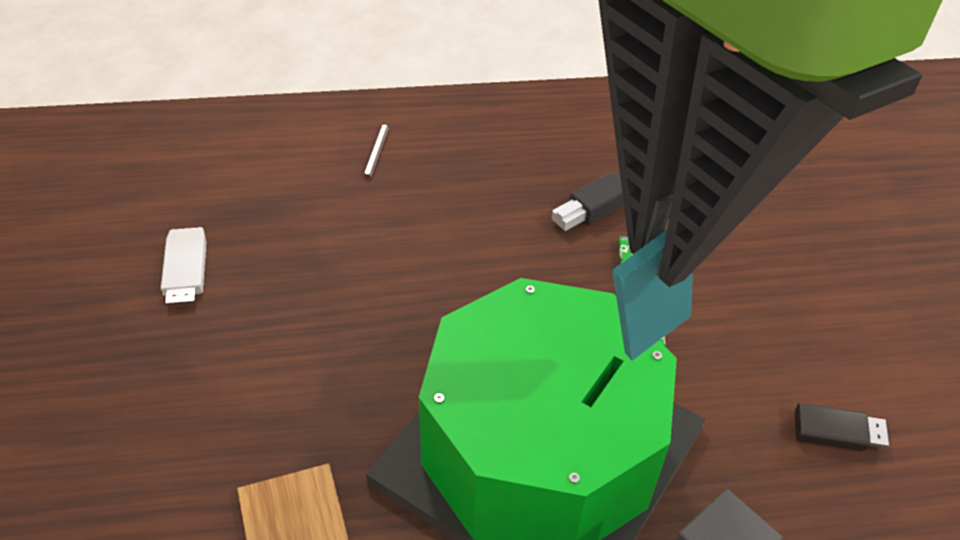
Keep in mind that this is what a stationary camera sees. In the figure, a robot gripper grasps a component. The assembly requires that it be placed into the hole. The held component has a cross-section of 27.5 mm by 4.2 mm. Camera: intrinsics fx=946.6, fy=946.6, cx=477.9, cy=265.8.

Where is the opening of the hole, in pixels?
(602, 381)
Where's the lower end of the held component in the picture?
(657, 334)
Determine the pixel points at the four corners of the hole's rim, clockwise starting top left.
(614, 355), (624, 360), (591, 407), (580, 402)
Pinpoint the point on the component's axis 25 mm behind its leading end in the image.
(656, 310)
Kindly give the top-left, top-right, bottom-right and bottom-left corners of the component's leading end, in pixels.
(624, 352), (683, 308), (690, 316), (631, 361)
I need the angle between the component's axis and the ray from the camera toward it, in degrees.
19.4
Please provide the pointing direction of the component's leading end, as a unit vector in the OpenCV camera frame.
[0.19, 0.40, 0.90]
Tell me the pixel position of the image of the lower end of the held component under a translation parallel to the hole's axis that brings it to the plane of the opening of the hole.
(638, 403)
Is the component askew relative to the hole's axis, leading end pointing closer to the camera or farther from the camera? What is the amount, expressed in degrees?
20.3° farther
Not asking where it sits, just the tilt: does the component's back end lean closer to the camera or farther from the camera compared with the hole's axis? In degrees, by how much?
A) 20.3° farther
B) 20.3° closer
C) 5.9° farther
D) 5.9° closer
B
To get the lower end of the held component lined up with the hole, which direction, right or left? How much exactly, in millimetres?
16.1 mm left
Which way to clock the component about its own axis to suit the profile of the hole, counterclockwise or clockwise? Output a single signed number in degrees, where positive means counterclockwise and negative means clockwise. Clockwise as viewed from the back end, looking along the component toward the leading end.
22.4
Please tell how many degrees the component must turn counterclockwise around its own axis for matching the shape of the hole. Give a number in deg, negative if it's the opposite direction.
22.4
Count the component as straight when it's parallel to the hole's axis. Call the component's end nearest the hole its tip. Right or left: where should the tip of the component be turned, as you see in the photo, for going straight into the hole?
left
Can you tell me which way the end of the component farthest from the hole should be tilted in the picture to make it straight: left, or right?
Right
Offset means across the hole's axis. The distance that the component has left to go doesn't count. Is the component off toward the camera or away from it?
toward
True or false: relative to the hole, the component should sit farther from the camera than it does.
True
